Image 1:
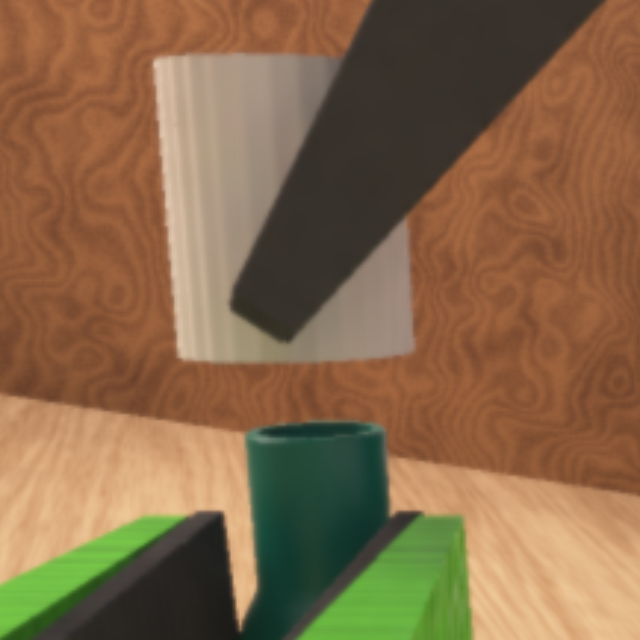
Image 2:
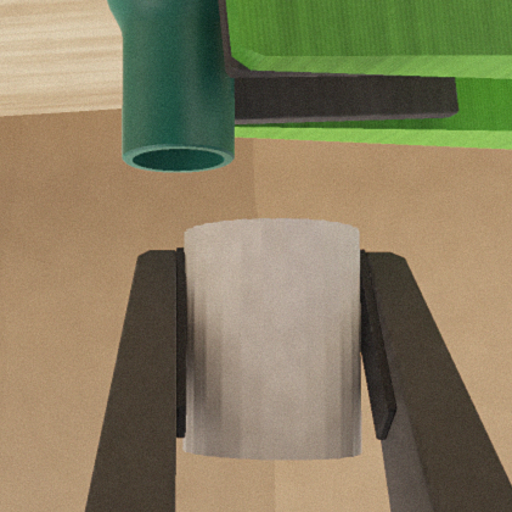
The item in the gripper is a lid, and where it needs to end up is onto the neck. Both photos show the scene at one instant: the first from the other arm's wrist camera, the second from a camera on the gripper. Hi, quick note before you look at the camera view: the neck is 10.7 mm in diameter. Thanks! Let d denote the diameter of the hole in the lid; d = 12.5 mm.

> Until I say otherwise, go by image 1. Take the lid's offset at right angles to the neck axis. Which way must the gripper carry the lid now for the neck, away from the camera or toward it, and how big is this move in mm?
Away from the camera, 8.7 mm.

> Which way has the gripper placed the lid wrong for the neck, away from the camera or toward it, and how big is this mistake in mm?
Toward the camera, 8.7 mm.

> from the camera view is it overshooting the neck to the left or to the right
to the left
